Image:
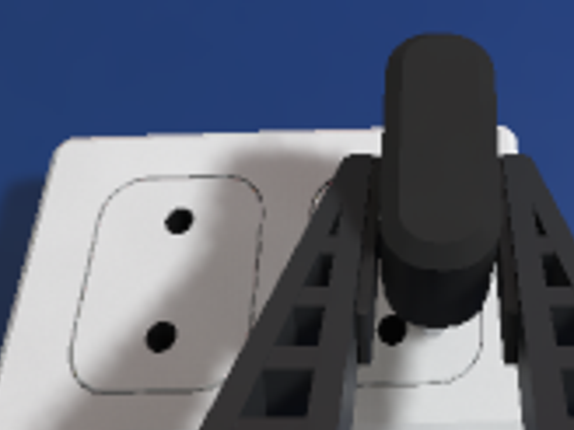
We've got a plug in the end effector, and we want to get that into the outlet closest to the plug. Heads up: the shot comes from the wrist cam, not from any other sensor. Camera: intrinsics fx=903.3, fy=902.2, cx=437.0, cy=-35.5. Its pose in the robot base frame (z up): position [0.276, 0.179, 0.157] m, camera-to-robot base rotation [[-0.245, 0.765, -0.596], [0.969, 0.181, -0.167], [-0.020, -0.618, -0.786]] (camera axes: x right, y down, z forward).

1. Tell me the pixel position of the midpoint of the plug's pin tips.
(432, 265)
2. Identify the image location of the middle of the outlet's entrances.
(392, 269)
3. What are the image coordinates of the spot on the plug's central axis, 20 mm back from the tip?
(435, 211)
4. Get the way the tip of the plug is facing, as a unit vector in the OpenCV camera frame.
[-0.03, 0.65, 0.76]
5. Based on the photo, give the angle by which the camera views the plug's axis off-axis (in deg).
22°
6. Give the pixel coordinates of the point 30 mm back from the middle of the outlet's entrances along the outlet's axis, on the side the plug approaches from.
(379, 192)
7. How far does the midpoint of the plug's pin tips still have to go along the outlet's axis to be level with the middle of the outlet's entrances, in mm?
0.6 mm
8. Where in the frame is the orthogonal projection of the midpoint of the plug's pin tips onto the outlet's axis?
(392, 268)
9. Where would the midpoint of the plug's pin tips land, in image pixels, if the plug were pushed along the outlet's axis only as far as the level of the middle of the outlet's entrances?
(432, 266)
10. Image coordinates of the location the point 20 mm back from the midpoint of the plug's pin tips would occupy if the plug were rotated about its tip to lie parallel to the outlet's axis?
(429, 216)
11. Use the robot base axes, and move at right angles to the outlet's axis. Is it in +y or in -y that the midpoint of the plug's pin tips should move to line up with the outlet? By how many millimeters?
-y, 6.2 mm
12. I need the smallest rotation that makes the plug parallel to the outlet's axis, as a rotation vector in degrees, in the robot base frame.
[2, 3, 0]
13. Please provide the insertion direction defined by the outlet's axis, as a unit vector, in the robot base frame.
[0.00, 0.00, -1.00]
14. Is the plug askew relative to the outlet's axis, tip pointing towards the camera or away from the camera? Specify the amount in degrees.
towards, 2°
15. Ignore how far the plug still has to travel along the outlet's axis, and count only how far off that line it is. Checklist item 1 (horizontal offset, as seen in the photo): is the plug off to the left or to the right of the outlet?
Right
